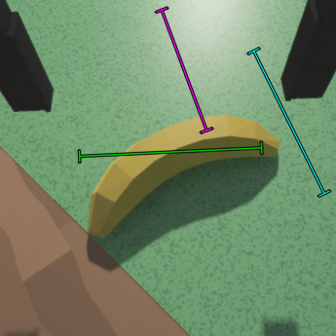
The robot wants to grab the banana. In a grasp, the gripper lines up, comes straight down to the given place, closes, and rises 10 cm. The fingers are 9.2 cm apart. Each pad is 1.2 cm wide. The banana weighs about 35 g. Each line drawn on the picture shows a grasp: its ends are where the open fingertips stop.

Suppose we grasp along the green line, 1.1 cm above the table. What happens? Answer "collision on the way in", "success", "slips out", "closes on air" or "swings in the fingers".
collision on the way in
